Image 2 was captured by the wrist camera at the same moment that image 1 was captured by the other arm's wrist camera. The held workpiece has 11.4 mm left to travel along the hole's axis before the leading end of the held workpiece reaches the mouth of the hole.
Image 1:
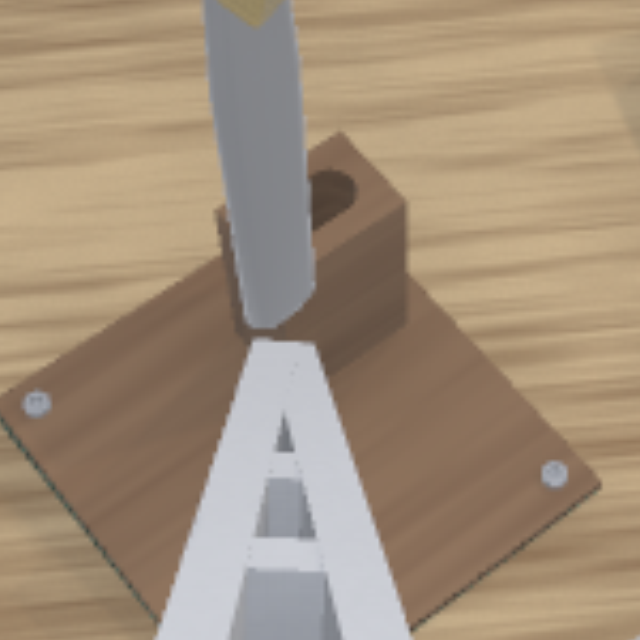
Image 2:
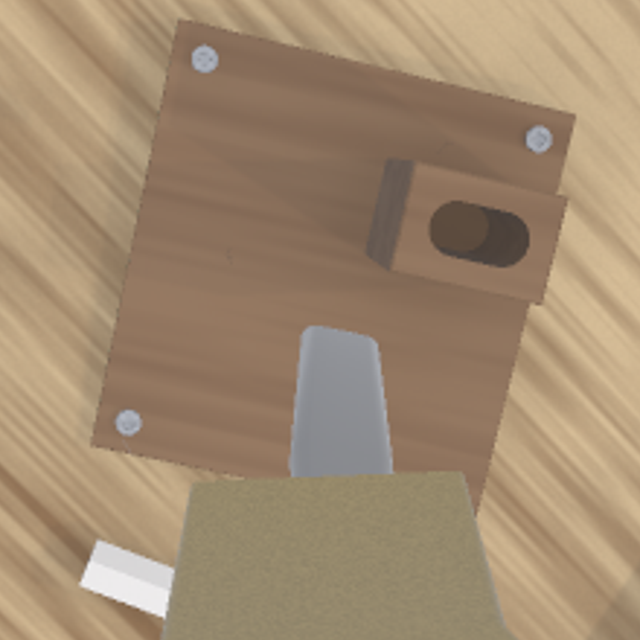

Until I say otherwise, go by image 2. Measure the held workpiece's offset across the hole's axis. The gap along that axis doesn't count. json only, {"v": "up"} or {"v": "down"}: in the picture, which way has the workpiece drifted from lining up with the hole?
{"v": "down"}

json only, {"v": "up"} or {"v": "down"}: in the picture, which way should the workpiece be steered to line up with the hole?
{"v": "up"}

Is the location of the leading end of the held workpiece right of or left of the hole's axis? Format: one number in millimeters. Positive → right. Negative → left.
-21

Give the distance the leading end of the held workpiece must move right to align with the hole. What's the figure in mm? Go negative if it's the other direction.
21

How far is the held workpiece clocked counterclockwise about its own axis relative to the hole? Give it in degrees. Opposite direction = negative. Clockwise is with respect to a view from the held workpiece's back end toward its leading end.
1

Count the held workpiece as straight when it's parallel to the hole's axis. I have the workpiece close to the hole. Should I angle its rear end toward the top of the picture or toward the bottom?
Top

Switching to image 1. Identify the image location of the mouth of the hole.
[310, 204]

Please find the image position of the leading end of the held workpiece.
[281, 312]

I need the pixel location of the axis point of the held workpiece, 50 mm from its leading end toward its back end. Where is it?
[261, 131]

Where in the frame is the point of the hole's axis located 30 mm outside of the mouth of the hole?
[299, 78]

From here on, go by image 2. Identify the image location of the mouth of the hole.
[479, 234]

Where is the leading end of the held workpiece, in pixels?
[339, 338]

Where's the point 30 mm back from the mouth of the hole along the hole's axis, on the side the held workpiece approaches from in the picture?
[519, 247]

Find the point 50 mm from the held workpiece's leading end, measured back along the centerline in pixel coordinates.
[341, 437]

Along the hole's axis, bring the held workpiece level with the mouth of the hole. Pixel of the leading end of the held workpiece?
[333, 328]

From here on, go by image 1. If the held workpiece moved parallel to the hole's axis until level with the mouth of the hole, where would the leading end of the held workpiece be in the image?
[286, 353]
